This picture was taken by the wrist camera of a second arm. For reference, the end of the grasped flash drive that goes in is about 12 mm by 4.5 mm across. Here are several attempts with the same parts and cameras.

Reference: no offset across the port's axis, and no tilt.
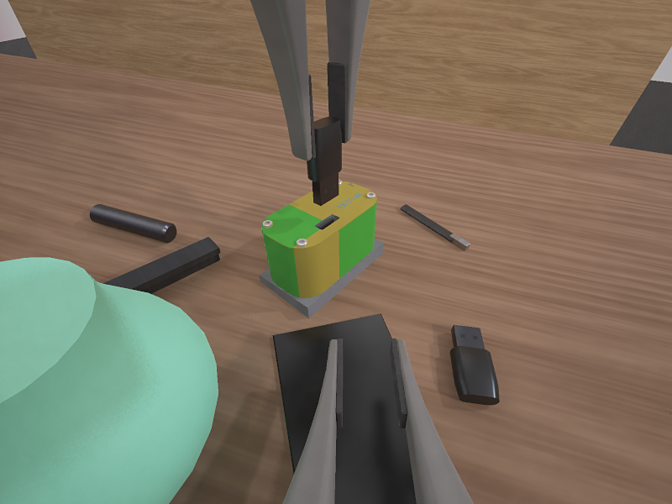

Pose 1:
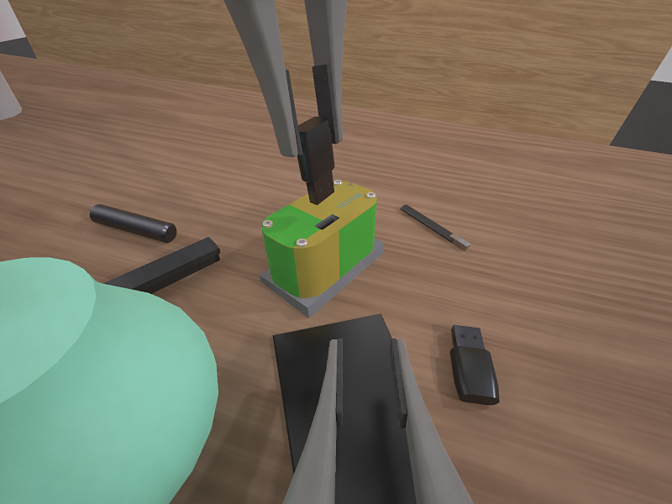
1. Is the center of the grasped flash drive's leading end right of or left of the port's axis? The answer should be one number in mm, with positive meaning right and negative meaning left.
-1.7
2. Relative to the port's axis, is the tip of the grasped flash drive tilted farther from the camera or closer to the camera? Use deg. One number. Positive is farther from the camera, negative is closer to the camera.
3
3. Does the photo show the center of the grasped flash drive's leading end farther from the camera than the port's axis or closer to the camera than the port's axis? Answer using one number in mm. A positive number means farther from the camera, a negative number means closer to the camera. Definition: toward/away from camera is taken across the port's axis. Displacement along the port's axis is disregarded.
1.6
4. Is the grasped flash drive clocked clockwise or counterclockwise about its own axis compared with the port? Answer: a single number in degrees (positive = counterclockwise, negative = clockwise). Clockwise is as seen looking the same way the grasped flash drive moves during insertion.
1
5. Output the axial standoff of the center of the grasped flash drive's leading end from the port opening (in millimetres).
12.0 mm

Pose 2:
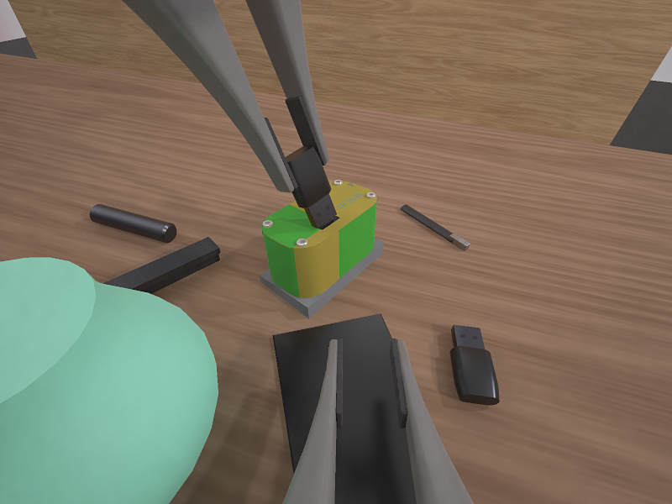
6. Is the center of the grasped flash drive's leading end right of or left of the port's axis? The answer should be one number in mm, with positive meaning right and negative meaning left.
-1.2
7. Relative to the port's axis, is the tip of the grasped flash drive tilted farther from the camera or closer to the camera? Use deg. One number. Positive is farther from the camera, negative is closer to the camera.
-3
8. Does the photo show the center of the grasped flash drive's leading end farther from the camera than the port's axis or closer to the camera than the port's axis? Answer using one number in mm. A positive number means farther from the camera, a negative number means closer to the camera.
-1.4
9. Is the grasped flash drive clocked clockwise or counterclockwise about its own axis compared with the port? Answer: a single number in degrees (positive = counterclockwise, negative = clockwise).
-10
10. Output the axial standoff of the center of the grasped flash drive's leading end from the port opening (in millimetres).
1.8 mm

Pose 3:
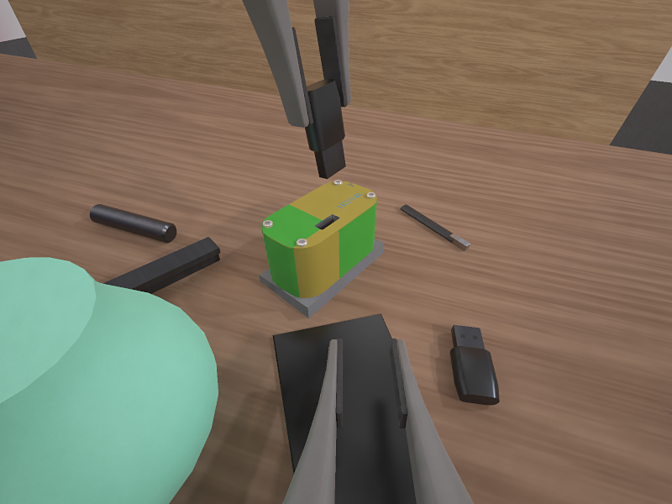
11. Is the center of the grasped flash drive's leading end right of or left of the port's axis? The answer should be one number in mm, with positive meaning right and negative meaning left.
3.1
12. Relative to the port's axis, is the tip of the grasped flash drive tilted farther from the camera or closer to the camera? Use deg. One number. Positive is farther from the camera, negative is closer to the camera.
-1
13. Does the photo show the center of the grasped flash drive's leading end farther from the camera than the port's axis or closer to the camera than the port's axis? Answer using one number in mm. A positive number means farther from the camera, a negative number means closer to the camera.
-1.6
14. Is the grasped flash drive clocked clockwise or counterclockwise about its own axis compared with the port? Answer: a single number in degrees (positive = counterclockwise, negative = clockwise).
0
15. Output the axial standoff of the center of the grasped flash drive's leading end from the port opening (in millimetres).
25.4 mm

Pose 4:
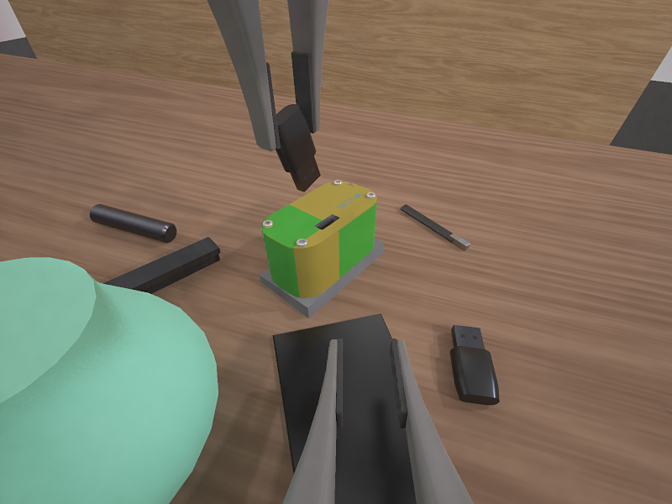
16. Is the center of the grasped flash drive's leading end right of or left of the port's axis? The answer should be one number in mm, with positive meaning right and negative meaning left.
-7.1
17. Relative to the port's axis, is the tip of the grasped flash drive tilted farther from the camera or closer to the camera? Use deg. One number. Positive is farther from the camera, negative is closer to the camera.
11
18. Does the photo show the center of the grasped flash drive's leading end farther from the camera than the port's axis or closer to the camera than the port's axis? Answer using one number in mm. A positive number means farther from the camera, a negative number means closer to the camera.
7.7
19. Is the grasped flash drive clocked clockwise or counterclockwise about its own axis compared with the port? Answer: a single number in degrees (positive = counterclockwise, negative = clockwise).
2
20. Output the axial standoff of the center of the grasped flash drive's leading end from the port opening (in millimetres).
16.2 mm

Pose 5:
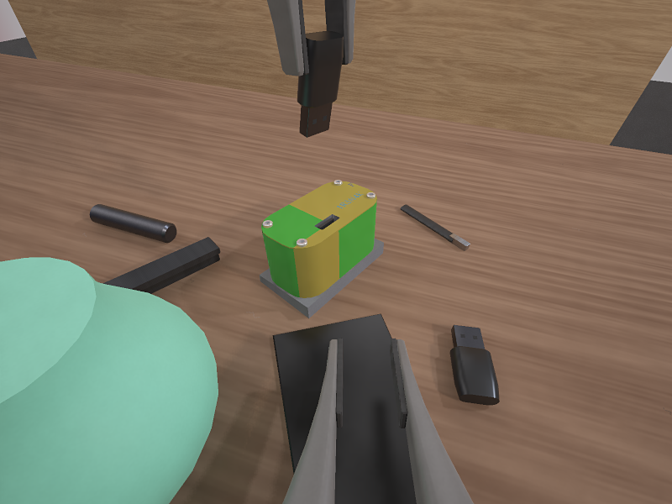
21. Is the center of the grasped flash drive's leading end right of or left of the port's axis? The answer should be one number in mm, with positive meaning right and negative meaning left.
-3.5
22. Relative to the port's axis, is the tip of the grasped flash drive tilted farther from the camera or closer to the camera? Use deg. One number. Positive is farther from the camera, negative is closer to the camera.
8
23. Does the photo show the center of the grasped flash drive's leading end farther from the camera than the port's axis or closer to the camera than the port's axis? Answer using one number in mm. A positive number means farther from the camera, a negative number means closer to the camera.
4.0
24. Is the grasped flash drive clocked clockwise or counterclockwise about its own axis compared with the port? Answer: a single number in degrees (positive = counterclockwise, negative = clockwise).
-4
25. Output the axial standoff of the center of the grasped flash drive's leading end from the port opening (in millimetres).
40.1 mm

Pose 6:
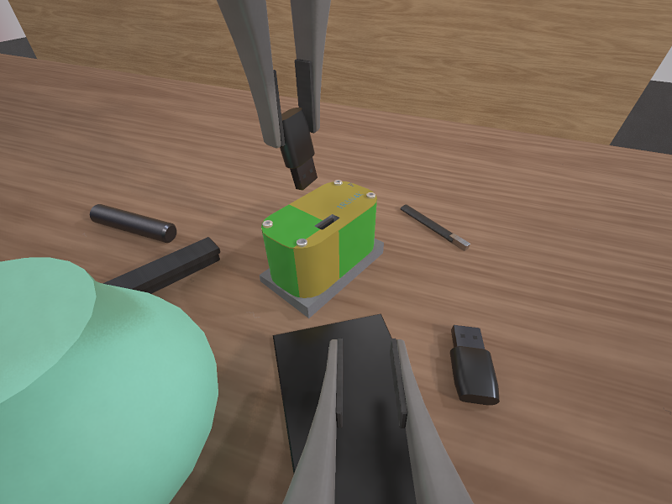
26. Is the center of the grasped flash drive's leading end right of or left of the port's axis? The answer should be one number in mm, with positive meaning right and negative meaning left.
-8.3
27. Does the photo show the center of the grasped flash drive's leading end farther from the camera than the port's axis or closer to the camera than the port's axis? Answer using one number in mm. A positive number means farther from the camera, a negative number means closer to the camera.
17.1
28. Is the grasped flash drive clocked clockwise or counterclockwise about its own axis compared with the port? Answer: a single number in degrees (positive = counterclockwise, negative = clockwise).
6
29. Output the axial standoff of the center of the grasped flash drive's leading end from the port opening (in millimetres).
10.8 mm
